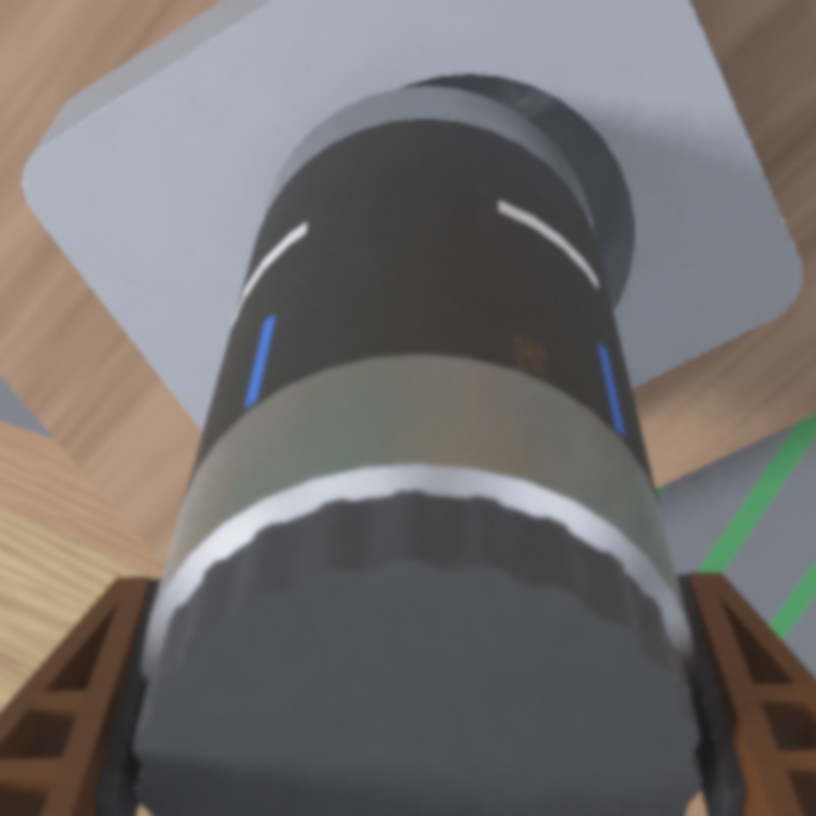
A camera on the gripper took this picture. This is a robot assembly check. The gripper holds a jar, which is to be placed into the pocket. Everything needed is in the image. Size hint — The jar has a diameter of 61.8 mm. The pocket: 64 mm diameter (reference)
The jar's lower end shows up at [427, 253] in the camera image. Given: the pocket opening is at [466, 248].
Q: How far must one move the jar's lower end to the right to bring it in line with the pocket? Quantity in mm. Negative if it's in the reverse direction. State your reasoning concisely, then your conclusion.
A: Leading end at [427, 253], pocket at [466, 248]
Gap along the axis ≈ 4.4 mm
Pushed straight in, it lands at [426, 244]
Its miss has a component of 39.4 px to the left
Scale that way ≈ 5.28 px/mm
Offset = 39.4 / 5.28 = 7.5 mm
=> +7.5

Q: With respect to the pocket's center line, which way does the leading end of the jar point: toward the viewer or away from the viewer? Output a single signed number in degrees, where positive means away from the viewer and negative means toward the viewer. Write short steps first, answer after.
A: Leading end at [427, 253]
50 mm back along its center line: [425, 378]
If it were straight, that would be at [430, 378]
The difference has a component of 0.2 px toward the viewer
At about 5.72 px/mm, that's 0.2 / 5.72 = 0.0 mm
Its rear end leans asin(0.0 / 50) = 0° that way
=> 0

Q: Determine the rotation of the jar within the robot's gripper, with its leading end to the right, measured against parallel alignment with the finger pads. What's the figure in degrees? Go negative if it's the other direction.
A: +1

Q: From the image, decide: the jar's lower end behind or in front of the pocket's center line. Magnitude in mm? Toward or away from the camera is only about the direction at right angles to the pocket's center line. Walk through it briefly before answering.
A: Leading end at [427, 253], pocket at [466, 248]
Gap along the axis ≈ 4.4 mm
Pushed straight in, it lands at [426, 244]
Its miss has a component of 5.9 px toward the viewer
Scale that way ≈ 5.06 px/mm
Offset = 5.9 / 5.06 = 1.2 mm
=> in front, 1.2 mm

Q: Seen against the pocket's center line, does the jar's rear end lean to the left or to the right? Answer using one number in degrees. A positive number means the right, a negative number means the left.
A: -1
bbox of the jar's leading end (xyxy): [272, 96, 581, 390]
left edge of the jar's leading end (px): [273, 261]
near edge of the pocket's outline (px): [458, 74]
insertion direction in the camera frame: [-0.02, -0.60, 0.80]
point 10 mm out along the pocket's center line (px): [468, 269]
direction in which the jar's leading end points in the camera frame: [0.00, -0.61, 0.80]
